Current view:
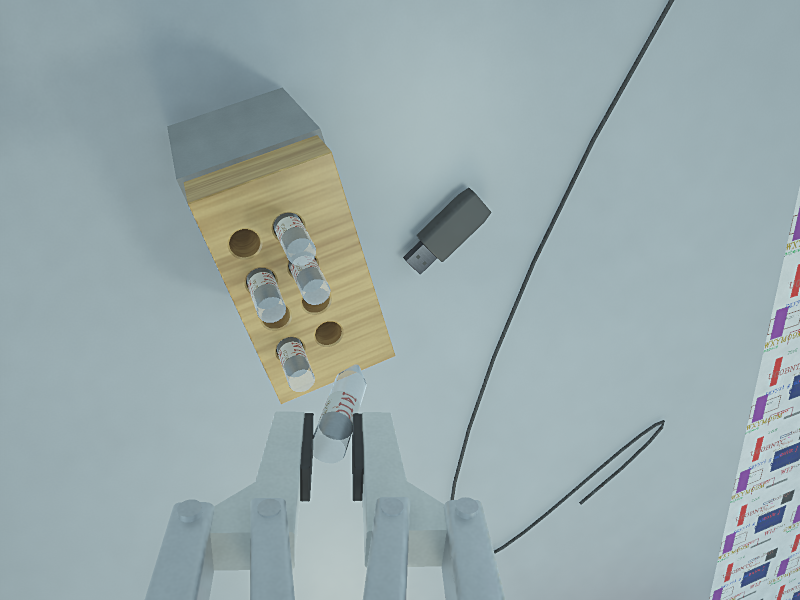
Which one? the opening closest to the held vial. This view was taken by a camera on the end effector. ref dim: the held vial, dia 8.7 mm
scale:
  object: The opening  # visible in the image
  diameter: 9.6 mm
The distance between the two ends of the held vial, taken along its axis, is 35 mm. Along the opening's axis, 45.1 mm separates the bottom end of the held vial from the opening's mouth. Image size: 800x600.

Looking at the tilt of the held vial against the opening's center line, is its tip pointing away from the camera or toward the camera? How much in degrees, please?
away, 11°
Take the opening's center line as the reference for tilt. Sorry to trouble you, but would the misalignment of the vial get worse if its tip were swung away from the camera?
Yes
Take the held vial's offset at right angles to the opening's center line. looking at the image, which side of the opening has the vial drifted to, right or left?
right
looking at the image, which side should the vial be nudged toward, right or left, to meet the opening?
left
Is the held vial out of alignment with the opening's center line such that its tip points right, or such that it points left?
right
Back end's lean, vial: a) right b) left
b
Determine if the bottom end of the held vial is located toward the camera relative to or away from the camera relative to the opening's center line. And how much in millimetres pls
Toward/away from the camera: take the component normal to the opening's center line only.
toward, 2 mm
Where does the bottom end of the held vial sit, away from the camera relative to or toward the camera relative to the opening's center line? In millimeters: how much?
toward, 2 mm
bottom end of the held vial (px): (356, 367)
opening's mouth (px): (316, 301)
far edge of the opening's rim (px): (321, 311)
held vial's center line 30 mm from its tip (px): (332, 436)
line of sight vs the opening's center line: 31°
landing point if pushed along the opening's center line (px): (319, 294)
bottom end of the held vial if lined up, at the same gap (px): (352, 375)
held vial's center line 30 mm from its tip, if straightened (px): (390, 435)
